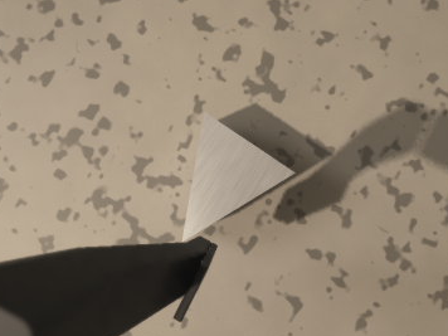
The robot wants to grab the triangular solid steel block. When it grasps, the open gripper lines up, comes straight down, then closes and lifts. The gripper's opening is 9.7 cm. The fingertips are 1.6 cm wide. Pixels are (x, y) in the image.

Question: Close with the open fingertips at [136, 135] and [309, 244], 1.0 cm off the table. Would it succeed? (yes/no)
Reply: yes
